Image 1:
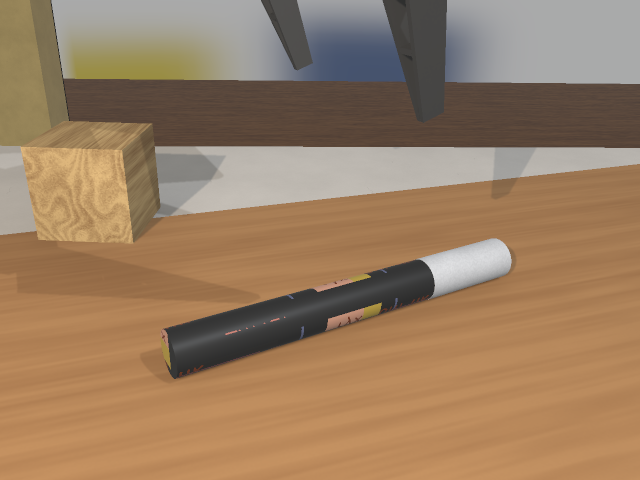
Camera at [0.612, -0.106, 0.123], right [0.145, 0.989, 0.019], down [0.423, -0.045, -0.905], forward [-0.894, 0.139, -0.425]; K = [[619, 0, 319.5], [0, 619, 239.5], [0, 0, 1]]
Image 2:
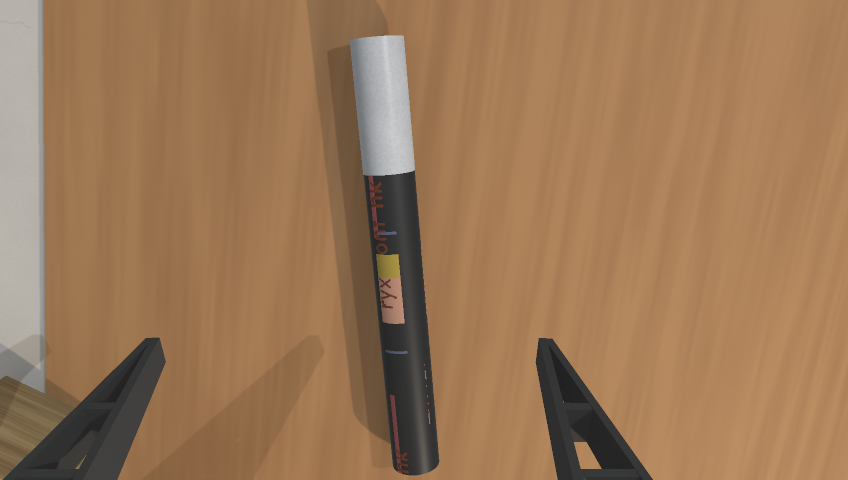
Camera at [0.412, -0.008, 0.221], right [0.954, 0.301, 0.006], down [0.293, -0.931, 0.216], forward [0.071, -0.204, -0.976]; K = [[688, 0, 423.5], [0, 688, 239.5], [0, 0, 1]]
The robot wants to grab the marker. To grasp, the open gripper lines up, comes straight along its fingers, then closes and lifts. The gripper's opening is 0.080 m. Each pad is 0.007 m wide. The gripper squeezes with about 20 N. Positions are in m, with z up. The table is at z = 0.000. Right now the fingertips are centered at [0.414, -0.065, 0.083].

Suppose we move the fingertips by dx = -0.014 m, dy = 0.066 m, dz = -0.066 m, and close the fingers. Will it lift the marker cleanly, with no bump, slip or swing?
No

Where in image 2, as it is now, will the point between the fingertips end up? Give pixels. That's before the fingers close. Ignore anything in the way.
[390, 43]

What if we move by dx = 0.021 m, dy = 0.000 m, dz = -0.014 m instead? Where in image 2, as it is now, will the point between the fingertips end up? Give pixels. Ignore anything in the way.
[442, 353]

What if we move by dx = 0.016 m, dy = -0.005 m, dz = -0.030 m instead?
[416, 340]
